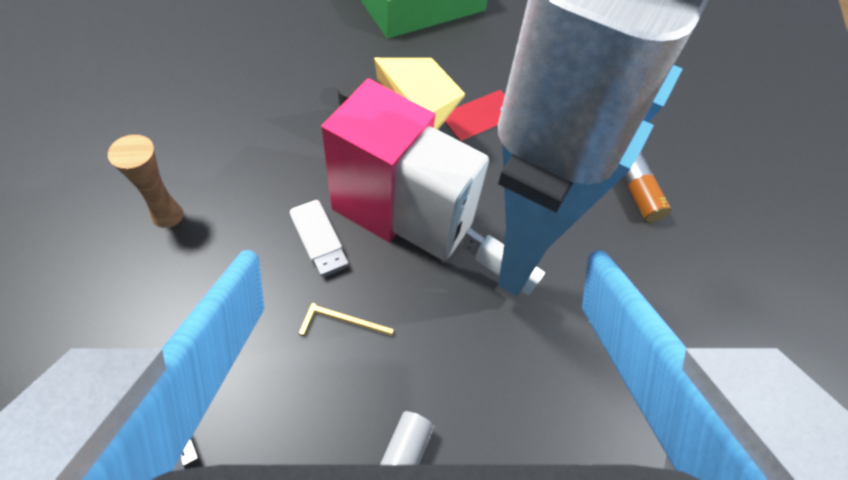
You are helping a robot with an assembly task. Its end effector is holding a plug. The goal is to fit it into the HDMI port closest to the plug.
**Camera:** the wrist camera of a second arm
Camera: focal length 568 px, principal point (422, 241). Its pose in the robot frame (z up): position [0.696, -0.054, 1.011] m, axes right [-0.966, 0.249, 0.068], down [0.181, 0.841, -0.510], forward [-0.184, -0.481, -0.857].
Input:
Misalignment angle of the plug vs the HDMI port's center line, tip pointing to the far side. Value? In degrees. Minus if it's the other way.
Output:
-1
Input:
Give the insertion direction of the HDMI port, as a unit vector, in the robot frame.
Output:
[0.69, -0.72, 0.00]
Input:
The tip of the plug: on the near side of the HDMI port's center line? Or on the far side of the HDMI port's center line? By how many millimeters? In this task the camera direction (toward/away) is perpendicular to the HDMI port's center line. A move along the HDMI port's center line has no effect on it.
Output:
Unclear from this view: probably between 10.0 mm to the near side and 2.0 mm to the far side. I'd look again from closer, or from another side.
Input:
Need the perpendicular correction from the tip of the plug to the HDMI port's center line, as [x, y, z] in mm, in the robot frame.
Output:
[-0.5, -0.5, -0.4]
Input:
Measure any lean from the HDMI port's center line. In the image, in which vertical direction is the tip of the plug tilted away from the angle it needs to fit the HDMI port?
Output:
Up
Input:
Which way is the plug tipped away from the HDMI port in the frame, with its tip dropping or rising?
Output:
rising
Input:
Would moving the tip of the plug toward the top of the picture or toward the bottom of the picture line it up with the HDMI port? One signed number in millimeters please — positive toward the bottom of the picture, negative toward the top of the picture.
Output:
-0.4
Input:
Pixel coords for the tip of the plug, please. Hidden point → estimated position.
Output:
(465, 236)
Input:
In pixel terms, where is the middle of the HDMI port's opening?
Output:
(458, 231)
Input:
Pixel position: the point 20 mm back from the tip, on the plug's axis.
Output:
(500, 260)
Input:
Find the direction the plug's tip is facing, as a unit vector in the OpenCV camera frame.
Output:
[-0.80, -0.56, 0.20]
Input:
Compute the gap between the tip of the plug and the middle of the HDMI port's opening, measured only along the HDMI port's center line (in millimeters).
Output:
4.4
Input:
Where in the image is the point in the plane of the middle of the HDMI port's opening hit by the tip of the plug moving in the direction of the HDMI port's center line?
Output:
(457, 231)
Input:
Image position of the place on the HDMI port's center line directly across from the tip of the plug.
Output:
(466, 235)
